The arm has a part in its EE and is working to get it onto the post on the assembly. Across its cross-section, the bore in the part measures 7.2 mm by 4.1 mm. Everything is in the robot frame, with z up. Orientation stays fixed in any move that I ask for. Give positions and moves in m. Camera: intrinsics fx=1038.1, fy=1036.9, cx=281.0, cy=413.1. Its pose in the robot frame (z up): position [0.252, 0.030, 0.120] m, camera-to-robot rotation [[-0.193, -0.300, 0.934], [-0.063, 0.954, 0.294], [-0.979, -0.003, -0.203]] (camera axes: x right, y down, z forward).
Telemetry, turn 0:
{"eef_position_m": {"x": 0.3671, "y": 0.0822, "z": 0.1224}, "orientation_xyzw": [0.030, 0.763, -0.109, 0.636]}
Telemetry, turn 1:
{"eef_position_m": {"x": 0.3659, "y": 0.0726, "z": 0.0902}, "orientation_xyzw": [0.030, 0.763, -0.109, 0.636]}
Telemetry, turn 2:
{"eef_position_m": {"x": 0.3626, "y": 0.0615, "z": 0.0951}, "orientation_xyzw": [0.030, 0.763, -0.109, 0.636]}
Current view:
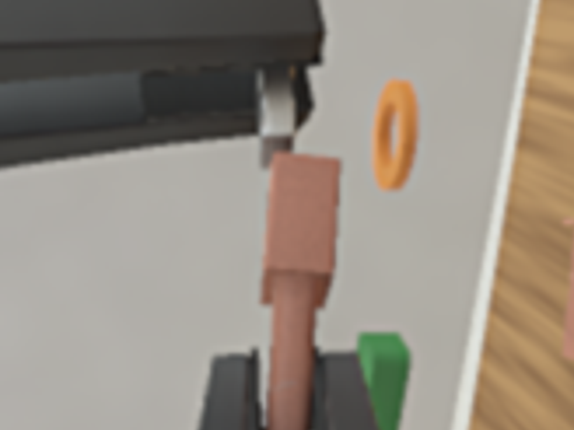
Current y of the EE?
0.0615
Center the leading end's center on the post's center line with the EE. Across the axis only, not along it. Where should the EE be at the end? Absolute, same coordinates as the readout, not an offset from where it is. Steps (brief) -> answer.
Now at {"x": 0.3626, "y": 0.0615, "z": 0.0951}
Move by {"x": -0.0021, "y": -0.0019, "z": 0.0036}
x: 0.3626 - 0.0021 = 0.3605
y: 0.0615 - 0.0019 = 0.0596
z: 0.0951 + 0.0036 = 0.0987
=> {"x": 0.3605, "y": 0.0596, "z": 0.0987}
